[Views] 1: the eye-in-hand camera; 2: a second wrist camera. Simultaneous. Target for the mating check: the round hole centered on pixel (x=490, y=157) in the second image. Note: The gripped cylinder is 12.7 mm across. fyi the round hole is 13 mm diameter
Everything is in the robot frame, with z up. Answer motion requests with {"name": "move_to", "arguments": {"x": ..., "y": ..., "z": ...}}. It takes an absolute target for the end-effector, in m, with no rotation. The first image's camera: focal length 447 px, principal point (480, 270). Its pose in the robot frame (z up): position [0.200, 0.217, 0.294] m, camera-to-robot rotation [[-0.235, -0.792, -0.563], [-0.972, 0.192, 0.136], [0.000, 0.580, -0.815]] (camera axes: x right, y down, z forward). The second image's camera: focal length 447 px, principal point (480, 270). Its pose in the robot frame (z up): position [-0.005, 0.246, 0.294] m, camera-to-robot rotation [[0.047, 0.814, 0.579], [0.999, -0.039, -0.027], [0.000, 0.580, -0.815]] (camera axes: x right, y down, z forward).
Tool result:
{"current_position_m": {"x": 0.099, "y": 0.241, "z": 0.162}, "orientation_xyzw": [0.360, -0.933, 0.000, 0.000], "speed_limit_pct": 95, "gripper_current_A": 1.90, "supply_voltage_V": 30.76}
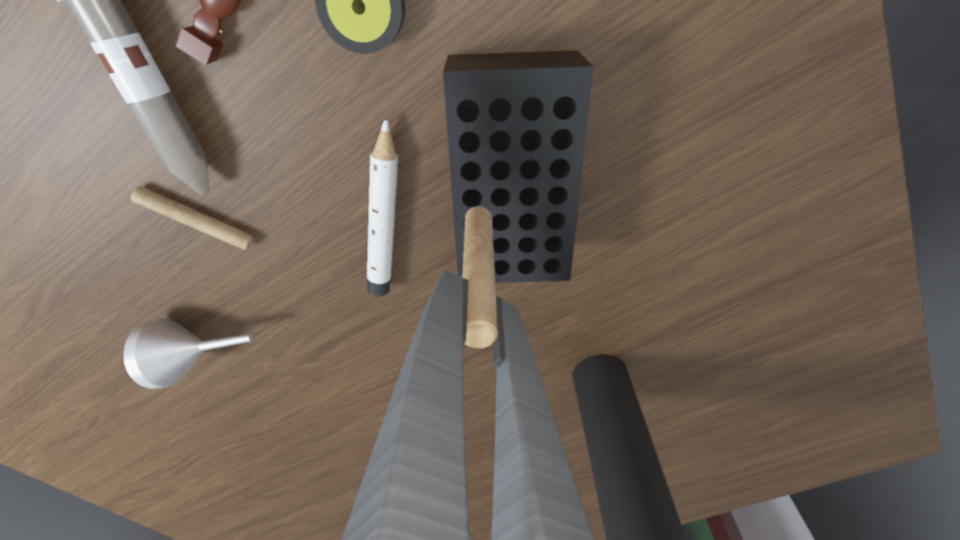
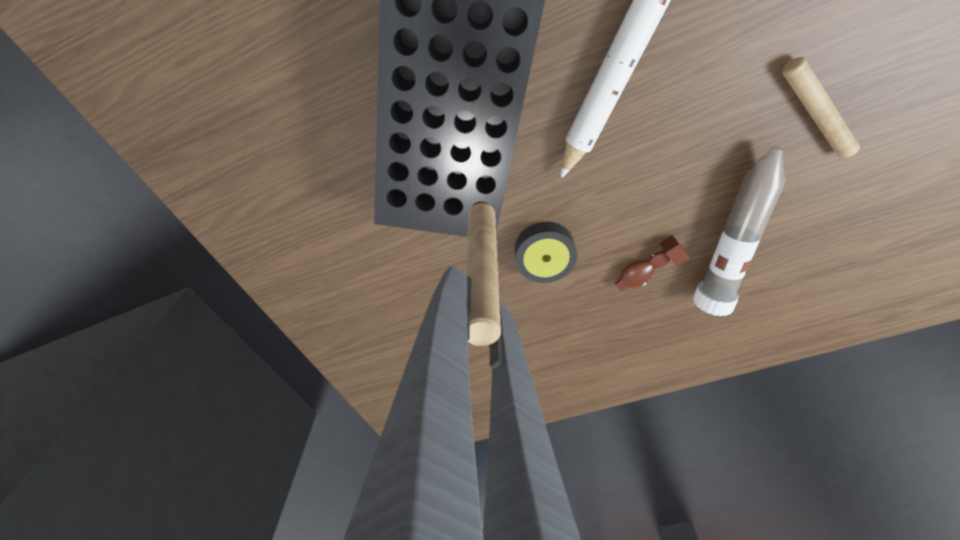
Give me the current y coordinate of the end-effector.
0.241

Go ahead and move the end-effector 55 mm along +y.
{"name": "move_to", "arguments": {"x": 0.099, "y": 0.296, "z": 0.162}}

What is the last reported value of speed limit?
95%
